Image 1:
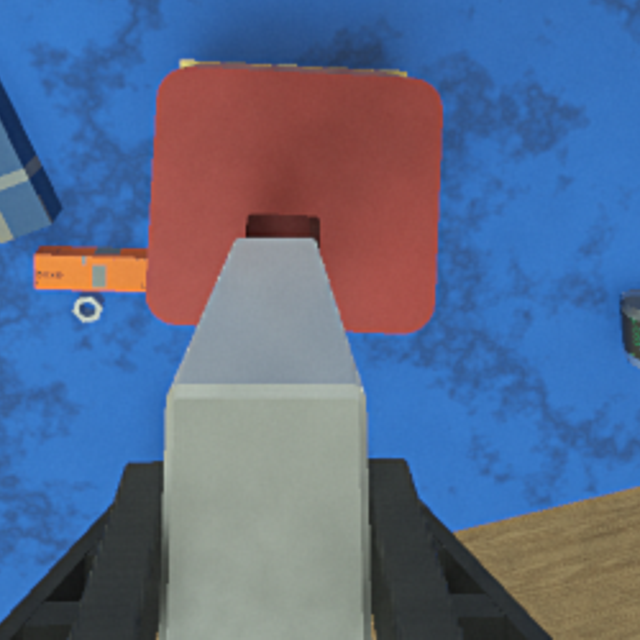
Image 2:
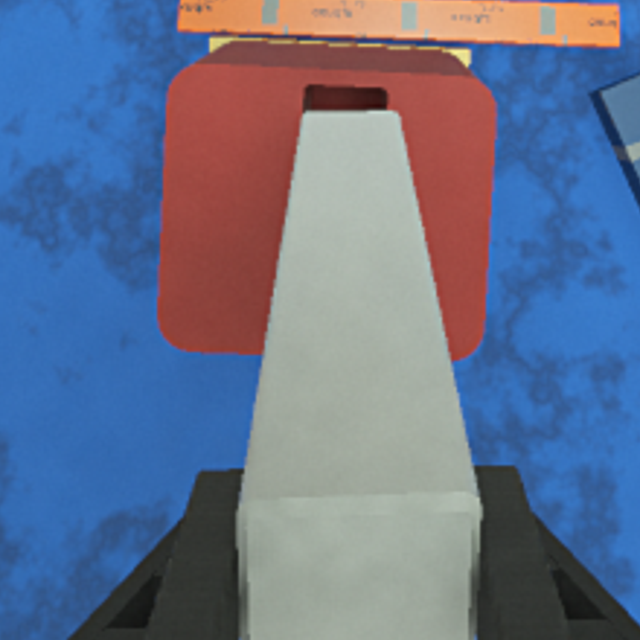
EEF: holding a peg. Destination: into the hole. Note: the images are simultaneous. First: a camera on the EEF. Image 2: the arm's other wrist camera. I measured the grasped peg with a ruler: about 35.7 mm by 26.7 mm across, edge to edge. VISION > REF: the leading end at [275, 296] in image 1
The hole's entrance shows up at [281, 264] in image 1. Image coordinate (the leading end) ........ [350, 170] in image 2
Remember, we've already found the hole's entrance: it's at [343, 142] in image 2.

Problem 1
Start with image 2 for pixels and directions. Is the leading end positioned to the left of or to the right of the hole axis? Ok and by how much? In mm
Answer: 3 mm right
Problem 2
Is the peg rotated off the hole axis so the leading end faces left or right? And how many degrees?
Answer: 2 degrees left
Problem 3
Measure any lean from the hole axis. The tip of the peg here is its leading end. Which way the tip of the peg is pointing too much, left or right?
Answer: It points too much to the left.
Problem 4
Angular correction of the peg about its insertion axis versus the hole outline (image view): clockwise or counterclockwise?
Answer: clockwise
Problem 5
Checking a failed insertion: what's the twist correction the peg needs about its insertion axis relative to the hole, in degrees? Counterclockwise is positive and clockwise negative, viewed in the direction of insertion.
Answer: -3°
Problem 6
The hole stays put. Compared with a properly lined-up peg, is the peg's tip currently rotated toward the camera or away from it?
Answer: The tip is rotated 8° toward the camera.
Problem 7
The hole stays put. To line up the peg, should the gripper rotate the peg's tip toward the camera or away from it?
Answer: Rotate the tip 8° away from the camera.
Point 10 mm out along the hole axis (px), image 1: [282, 275]
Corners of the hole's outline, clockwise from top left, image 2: [303, 84], [388, 88], [382, 199], [298, 196]
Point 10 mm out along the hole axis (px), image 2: [342, 150]
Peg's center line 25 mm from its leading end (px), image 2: [351, 217]
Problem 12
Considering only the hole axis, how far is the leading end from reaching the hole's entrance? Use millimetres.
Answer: Unclear at this size: roughly 14 to 38 mm. A closer look would help.
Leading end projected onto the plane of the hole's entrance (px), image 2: [351, 142]
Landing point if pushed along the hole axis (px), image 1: [274, 264]
